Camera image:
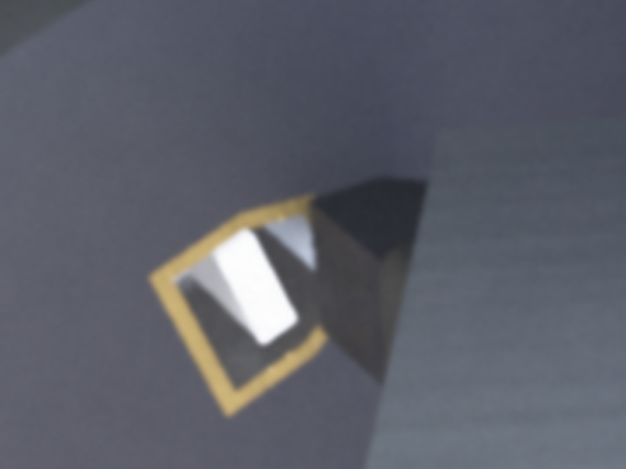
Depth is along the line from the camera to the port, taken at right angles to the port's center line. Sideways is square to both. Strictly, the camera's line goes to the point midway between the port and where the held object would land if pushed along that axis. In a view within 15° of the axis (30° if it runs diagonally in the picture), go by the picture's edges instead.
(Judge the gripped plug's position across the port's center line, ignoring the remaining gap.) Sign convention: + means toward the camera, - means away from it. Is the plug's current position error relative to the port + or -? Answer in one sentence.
The error is -.
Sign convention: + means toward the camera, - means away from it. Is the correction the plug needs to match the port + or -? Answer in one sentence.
The correction is +.
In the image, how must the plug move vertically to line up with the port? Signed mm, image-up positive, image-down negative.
-6 mm
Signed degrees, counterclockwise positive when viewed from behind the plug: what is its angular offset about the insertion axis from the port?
-18.5
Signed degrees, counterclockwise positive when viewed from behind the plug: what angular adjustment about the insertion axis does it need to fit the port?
+18.5
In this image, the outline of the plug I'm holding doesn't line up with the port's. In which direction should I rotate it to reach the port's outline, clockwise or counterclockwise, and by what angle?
Counterclockwise, 18.5°.
